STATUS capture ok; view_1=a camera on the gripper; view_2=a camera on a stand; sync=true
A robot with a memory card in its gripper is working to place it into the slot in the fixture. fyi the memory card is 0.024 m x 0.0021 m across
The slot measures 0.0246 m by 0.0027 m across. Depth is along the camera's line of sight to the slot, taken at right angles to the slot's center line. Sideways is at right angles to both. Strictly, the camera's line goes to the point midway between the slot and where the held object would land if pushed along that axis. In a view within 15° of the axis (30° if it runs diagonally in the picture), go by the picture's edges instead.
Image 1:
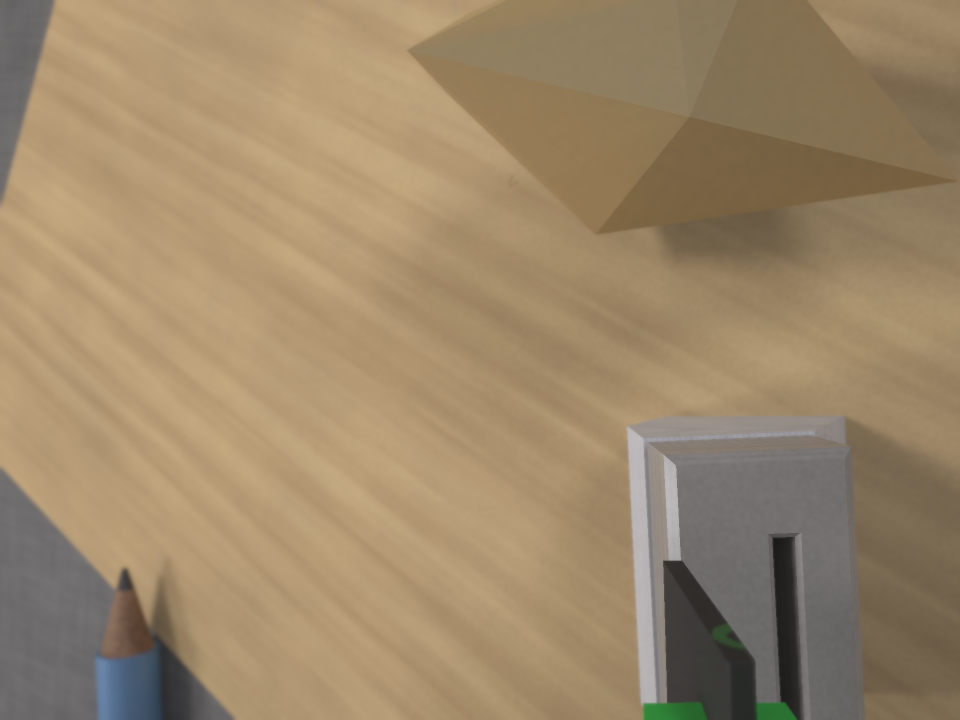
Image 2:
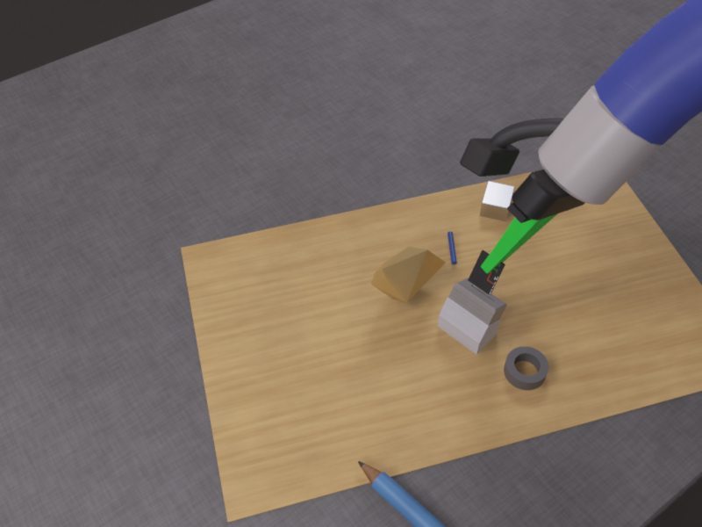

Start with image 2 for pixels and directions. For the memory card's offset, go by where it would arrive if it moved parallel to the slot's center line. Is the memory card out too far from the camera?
No

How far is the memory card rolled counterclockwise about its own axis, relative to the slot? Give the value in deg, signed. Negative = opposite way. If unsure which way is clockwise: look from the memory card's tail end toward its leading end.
-1
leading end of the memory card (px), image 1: x=675, y=668
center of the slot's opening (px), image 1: x=790, y=639
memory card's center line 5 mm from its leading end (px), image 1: x=683, y=685
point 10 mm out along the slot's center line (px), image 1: x=817, y=669
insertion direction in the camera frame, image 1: [0.06, 0.00, 1.00]
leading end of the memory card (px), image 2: x=478, y=287
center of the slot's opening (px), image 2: x=483, y=292
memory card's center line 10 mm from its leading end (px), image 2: x=483, y=278
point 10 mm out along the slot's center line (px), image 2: x=487, y=283
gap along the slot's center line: 9.8 mm
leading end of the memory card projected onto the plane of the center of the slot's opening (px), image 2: x=474, y=296
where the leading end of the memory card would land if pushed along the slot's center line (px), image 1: x=662, y=638
